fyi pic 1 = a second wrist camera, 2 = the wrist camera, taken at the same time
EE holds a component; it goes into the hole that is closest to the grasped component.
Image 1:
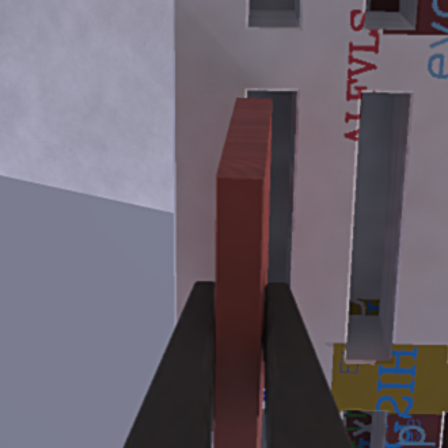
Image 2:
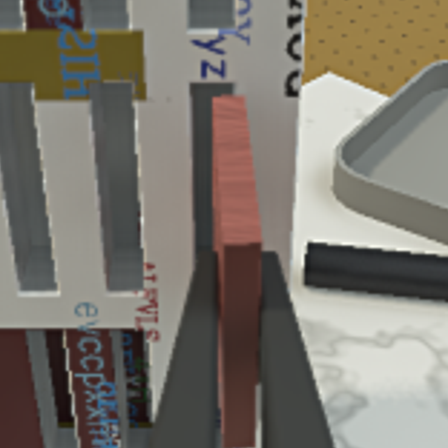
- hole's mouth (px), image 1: (268, 231)
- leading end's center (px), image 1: (251, 233)
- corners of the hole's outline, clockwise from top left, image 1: (247, 90), (297, 91), (287, 359), (242, 358)
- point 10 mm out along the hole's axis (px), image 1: (269, 255)
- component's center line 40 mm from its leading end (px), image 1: (238, 342)
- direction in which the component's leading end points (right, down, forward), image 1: [0.06, -0.26, 0.96]
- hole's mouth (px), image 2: (213, 196)
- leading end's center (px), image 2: (228, 200)
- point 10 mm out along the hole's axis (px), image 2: (212, 225)
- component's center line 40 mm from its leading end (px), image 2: (239, 340)
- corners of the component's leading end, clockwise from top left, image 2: (212, 95), (244, 95), (241, 290), (213, 290)
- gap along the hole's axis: 1.2 mm
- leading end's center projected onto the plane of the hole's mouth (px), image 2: (228, 197)
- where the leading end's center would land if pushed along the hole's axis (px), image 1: (251, 230)
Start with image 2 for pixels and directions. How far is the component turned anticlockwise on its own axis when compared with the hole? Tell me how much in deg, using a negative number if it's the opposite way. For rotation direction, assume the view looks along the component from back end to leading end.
0
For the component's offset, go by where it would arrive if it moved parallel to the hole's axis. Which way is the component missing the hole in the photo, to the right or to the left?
It's missing it to the right.
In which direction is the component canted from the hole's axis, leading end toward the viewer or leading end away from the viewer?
toward
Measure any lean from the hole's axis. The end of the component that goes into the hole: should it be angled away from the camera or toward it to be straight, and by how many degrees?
Away from the camera, 2°
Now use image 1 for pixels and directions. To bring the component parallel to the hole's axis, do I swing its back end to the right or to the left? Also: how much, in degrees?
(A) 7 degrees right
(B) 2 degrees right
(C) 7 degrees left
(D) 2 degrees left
B
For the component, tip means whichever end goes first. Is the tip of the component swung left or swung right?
It's swung right.
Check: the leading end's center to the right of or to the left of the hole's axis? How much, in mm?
left, 3.0 mm
